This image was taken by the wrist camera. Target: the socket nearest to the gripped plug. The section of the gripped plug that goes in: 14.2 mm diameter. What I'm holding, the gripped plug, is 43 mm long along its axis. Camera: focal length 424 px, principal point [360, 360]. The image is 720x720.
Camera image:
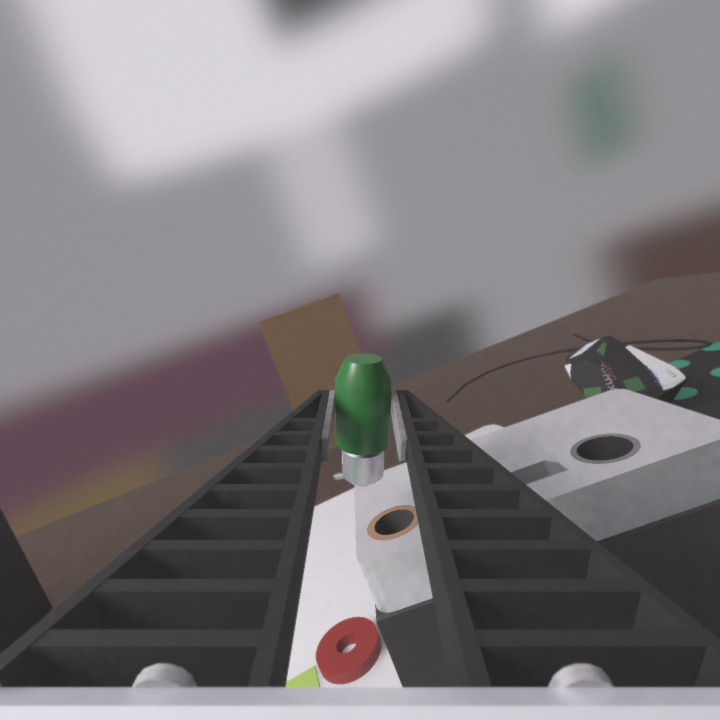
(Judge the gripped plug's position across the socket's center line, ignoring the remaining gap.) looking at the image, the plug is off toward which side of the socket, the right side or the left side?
the left side
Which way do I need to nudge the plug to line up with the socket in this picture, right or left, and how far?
Right, 5 mm
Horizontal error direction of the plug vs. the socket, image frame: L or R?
L
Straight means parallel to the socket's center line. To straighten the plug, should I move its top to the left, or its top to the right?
Top to the left
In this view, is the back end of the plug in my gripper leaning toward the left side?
No
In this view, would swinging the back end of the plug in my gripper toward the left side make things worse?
No
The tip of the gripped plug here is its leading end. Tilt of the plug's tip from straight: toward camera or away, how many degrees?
Away, 11°
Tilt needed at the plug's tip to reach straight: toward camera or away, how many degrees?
Toward, 11°
